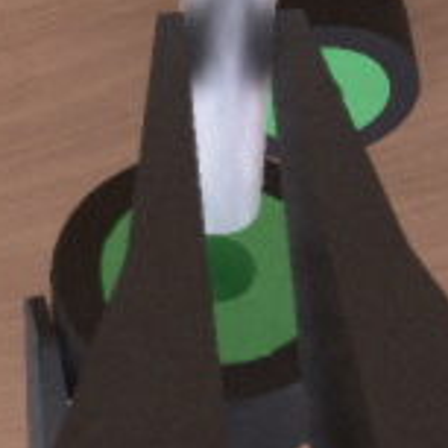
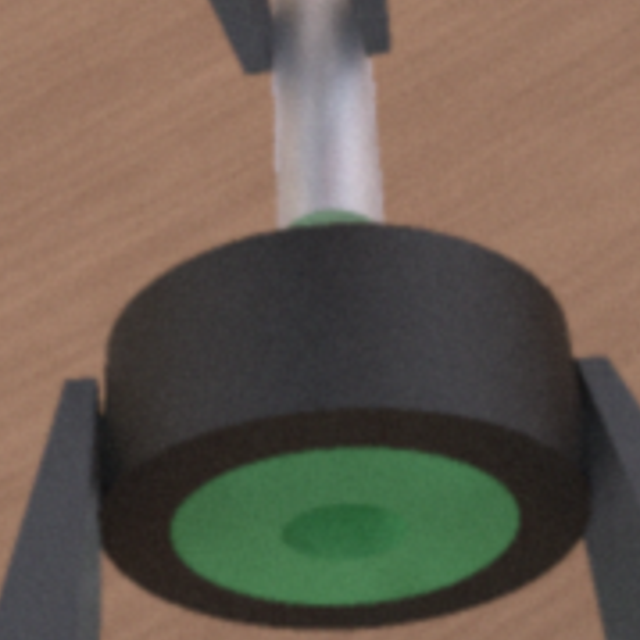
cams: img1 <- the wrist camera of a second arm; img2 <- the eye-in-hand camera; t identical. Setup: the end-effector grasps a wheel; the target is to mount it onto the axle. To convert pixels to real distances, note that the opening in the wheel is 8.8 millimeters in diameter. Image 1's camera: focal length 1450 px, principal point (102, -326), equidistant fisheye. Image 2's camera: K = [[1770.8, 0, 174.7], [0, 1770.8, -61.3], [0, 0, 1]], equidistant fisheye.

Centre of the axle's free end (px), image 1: (217, 203)
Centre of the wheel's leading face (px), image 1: (213, 268)
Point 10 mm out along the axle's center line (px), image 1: (213, 265)
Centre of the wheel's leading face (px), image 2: (337, 353)
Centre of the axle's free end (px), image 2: (331, 245)
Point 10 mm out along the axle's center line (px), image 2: (336, 347)
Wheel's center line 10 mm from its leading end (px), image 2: (342, 471)
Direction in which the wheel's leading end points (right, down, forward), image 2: [0.02, -0.69, 0.72]
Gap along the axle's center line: 10.6 mm
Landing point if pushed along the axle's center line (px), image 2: (332, 245)
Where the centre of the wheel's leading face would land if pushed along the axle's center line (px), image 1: (217, 202)

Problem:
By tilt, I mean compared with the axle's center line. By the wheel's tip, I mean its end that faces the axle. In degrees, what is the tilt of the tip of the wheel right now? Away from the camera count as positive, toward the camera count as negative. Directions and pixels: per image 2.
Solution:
-5°

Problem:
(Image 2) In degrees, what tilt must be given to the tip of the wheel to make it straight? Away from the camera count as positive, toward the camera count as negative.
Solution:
+5°
